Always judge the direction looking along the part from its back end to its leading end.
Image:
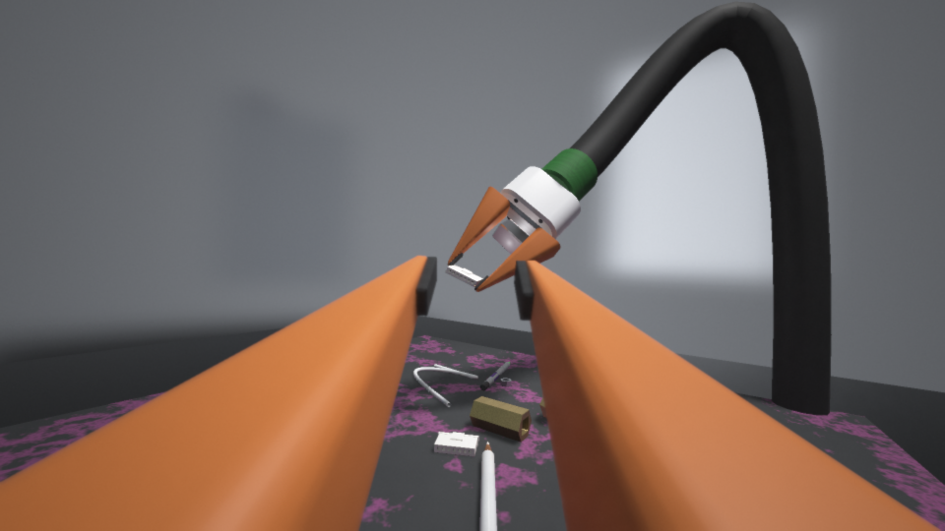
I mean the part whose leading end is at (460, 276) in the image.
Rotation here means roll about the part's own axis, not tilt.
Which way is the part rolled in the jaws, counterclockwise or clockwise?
clockwise

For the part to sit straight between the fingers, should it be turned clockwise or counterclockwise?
counterclockwise
